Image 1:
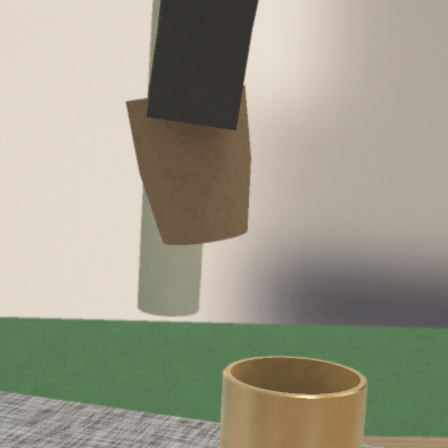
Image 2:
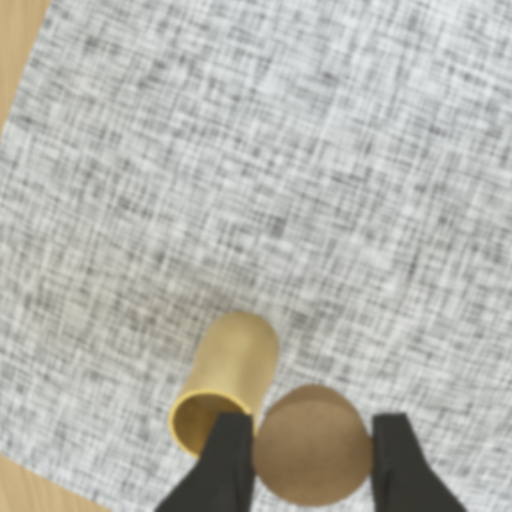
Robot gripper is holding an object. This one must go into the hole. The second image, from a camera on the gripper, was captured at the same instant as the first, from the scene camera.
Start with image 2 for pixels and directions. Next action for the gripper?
Tilt the object's rear end 10° to the far side, pivoting on its leading end. Shift the object 34.1 mm left and 28.1 mm to the far side. Then slide it straight in.

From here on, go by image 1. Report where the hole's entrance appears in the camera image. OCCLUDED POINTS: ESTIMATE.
(295,374)

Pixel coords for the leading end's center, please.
(205,236)

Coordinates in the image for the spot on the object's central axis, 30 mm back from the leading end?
(189,126)

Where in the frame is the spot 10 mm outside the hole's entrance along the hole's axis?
(297,333)

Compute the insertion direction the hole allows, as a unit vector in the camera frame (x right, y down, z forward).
[-0.05, 0.99, 0.14]

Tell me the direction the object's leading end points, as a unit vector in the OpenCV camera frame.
[0.13, 0.98, 0.15]

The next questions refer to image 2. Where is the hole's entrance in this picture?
(211,427)

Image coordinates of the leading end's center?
(313,416)

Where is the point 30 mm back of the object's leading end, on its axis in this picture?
(312,445)

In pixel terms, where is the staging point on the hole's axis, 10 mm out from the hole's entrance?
(207,439)

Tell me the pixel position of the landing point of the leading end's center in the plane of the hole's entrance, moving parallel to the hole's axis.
(314,384)

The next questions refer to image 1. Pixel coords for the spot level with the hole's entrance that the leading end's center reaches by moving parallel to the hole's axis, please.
(200,332)

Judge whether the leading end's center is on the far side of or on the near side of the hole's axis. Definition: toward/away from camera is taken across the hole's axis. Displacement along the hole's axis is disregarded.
Far side

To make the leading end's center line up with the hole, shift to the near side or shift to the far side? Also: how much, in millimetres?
Near side, 36.6 mm
